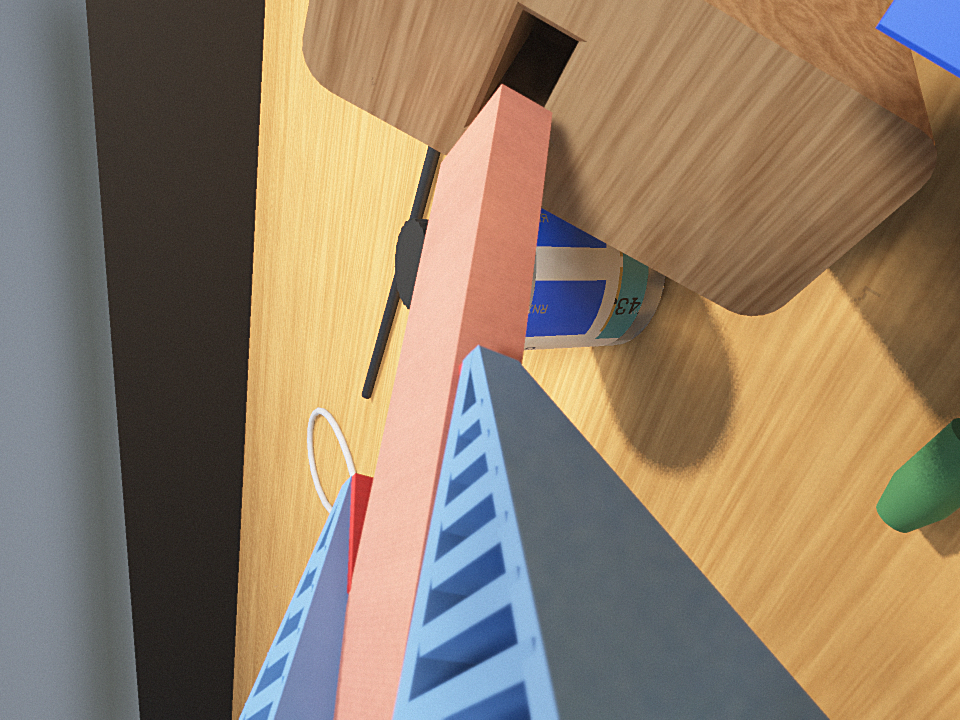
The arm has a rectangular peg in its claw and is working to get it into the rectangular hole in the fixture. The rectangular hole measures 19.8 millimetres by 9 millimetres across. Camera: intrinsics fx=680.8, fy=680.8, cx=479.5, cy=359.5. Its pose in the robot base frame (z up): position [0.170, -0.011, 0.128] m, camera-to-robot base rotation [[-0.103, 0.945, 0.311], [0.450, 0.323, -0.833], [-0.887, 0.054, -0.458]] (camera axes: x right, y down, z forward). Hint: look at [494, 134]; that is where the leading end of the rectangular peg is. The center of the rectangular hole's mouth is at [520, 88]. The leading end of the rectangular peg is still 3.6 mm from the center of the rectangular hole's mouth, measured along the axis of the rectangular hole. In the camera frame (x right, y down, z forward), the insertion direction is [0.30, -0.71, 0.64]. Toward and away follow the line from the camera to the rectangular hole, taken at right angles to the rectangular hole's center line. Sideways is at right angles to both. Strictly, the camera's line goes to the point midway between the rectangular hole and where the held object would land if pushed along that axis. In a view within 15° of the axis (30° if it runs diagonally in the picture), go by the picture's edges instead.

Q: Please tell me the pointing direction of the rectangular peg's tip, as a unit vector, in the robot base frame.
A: [-0.71, -0.60, -0.37]
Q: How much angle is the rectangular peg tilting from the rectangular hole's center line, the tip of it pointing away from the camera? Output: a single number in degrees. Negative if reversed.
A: -10
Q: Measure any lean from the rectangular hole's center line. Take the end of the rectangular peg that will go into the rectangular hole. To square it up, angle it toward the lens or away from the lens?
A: Away from the lens
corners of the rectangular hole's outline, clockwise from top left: [521, 12], [577, 44], [520, 153], [471, 126]
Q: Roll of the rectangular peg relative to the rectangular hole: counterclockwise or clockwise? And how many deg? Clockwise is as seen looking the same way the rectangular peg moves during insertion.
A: clockwise, 11 degrees
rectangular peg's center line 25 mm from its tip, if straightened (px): [439, 228]
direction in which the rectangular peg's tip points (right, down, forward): [0.13, -0.88, 0.45]
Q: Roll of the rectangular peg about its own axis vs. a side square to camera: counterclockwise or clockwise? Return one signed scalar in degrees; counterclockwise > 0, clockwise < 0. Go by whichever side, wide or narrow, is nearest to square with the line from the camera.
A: -23
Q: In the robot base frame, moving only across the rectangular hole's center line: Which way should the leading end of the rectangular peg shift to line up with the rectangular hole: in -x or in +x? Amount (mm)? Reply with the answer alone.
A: -x, 5.1 mm
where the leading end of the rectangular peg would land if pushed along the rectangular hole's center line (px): [500, 122]
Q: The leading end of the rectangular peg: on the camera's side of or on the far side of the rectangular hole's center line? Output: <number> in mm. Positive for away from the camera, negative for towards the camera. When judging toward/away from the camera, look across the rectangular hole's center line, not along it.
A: 6.7
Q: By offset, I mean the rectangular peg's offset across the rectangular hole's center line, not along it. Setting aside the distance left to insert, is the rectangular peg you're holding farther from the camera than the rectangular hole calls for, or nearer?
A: Farther
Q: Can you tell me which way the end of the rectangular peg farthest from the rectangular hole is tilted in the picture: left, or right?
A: Right
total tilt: 18 degrees
